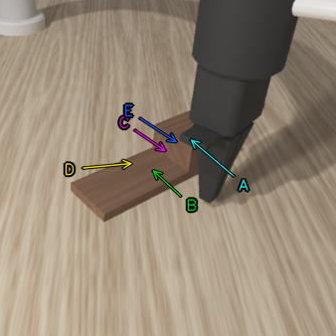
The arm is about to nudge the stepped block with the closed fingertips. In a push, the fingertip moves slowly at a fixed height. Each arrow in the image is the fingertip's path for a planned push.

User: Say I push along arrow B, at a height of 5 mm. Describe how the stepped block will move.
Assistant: It slides, and turns clockwise by about 25° (seen from above).
